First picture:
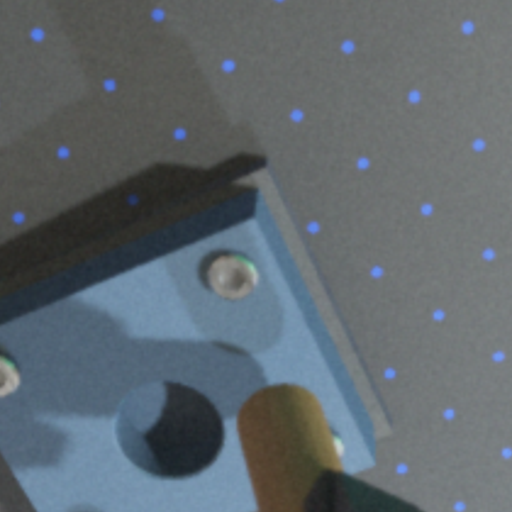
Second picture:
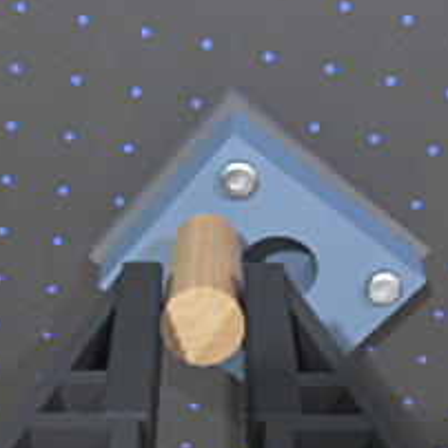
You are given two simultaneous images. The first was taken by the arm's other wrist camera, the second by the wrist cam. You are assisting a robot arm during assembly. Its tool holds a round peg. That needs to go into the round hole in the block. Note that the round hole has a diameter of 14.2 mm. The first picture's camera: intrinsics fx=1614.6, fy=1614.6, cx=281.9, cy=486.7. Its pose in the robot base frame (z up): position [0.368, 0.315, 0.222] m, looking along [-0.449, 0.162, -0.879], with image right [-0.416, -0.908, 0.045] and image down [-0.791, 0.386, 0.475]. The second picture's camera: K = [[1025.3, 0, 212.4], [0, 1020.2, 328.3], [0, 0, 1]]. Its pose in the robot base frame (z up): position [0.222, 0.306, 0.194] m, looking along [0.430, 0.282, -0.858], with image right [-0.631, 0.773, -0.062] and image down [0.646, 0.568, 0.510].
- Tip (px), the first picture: [279, 421]
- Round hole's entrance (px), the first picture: [168, 431]
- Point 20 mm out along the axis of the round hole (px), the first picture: [153, 511]
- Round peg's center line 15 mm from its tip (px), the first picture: [301, 491]
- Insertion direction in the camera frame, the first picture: [0.03, -0.51, 0.86]
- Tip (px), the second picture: [205, 246]
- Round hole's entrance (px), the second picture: [276, 272]
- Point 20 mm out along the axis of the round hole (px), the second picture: [283, 336]
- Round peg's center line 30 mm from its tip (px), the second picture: [203, 309]
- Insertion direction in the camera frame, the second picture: [0.00, -0.56, 0.83]
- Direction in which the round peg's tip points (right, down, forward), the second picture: [0.01, -0.36, 0.93]
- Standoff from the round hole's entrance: 8.9 mm
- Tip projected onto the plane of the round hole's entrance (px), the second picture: [206, 220]
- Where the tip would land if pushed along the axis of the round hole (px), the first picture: [282, 388]
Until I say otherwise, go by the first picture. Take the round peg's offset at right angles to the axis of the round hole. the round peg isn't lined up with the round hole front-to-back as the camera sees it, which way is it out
forward, toward the camera
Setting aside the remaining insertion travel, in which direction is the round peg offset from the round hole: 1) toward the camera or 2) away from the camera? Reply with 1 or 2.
1
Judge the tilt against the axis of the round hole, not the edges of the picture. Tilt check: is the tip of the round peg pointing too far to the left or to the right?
left
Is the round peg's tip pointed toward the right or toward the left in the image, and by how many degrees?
Toward the left, 12°
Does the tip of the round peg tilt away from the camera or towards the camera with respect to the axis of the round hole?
Towards
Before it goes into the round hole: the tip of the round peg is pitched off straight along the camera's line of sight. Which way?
Toward the lens
